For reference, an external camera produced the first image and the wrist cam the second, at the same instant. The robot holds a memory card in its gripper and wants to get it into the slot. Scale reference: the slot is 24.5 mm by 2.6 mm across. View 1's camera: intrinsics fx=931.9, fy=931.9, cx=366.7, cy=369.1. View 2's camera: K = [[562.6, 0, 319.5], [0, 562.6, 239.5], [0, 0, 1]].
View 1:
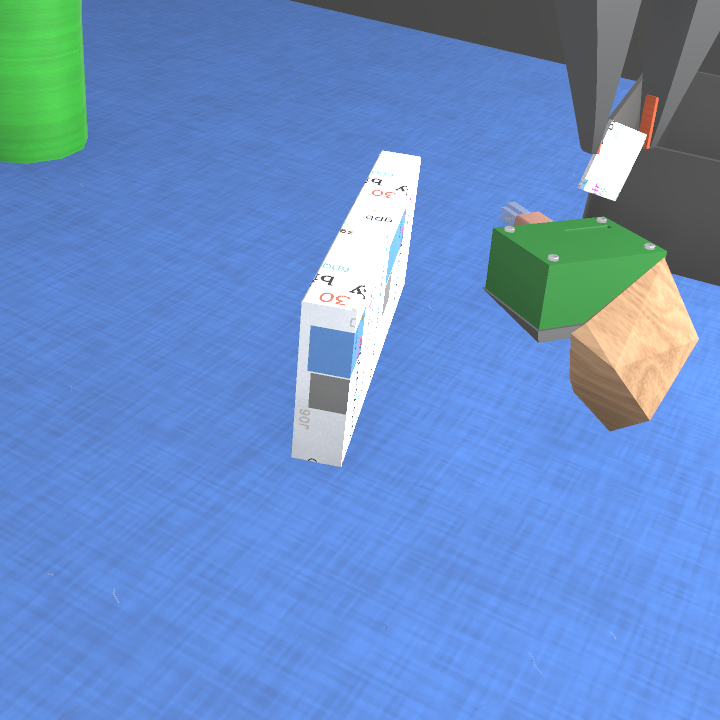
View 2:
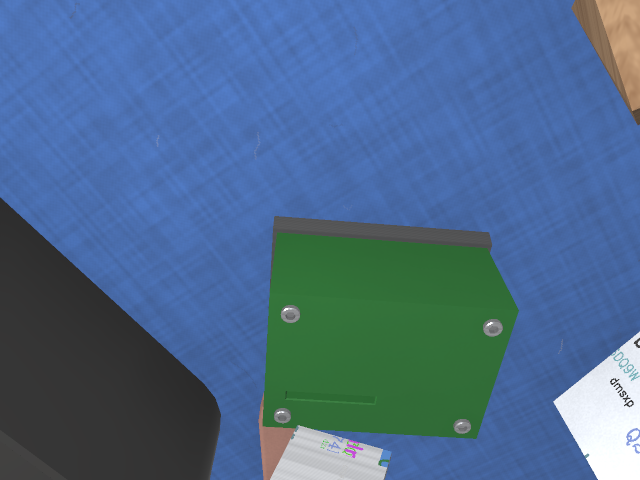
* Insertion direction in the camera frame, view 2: [-0.01, -0.50, 0.87]

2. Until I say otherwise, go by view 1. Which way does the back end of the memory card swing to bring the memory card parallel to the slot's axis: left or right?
Left

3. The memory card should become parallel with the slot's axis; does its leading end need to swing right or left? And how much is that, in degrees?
Right, 15.5°
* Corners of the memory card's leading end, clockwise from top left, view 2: x=297, y=424, x=391, y=451, x=391, y=457, x=297, y=430
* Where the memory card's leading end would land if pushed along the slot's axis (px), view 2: x=340, y=387
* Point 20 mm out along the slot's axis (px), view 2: x=332, y=458
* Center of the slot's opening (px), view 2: x=331, y=398
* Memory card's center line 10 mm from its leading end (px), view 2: x=330, y=472
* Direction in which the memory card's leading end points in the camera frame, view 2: [0.33, -0.44, 0.84]
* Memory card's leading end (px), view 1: x=596, y=194
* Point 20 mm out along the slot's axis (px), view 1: x=595, y=187

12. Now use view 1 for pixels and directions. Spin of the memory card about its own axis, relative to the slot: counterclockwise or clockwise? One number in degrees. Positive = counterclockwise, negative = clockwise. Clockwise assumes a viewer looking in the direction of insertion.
4.2
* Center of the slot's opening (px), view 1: x=588, y=228

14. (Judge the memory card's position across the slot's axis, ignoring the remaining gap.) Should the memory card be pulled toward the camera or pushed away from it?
pushed
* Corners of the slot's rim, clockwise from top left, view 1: x=564, y=230, x=607, y=225, x=611, y=227, x=567, y=232
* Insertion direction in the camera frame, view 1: [-0.06, 0.88, 0.48]

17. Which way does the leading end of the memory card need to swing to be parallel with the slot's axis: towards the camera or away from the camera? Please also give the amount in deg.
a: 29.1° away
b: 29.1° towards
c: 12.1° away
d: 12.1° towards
c
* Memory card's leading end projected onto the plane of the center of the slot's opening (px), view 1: x=589, y=232
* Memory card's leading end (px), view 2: x=343, y=440
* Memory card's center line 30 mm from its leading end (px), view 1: x=626, y=131

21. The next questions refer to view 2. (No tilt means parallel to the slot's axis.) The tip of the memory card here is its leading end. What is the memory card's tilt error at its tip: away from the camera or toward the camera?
The tip is off by 3.3° away from the camera.

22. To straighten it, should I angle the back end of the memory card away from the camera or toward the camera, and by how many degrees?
Away from the camera, 3.3 degrees
